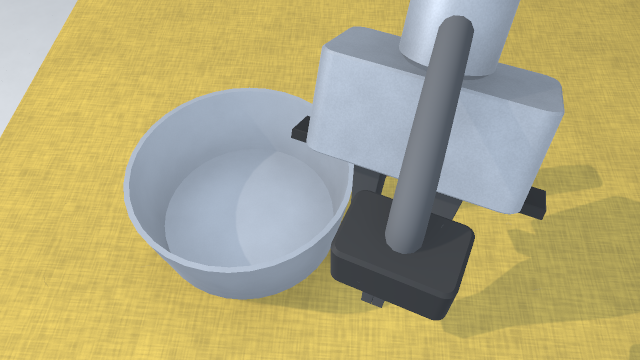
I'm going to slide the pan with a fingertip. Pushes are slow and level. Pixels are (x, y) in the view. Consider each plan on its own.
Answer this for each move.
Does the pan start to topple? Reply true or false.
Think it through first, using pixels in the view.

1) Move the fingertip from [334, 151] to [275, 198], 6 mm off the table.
Center of mass: [258, 198]
The push is 6 mm up, and the edge of the base is 73 mm past the center of mass.
Tipping takes table friction over about 12.2, and most tables have less.
Answer: false

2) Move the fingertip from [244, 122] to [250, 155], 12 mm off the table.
Center of mass: [258, 198]
The push is 12 mm up, and the edge of the base is 65 mm past the center of mass.
Tipping takes table friction over about 5.4, and most tables have less.
Answer: false

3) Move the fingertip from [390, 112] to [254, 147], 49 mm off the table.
Center of mass: [258, 198]
The push is 49 mm up, and the edge of the base is 73 mm past the center of mass.
Tipping takes table friction over about 1.5, and most tables have less.
Answer: false
